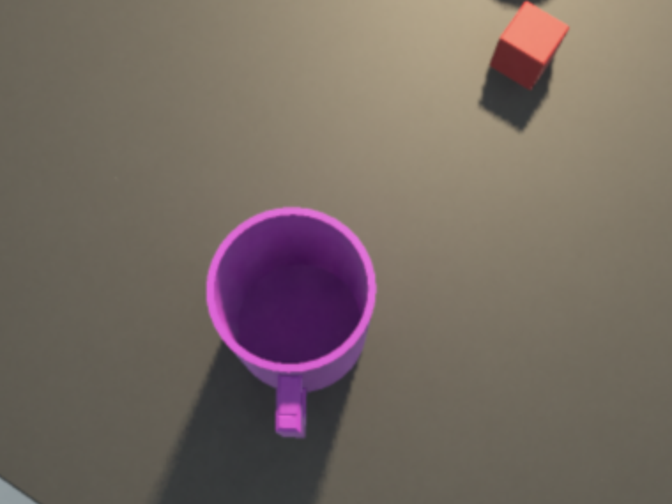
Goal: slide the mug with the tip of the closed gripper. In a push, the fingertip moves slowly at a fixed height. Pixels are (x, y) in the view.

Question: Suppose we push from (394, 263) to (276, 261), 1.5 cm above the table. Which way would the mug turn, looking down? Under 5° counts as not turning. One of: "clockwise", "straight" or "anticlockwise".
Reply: anticlockwise
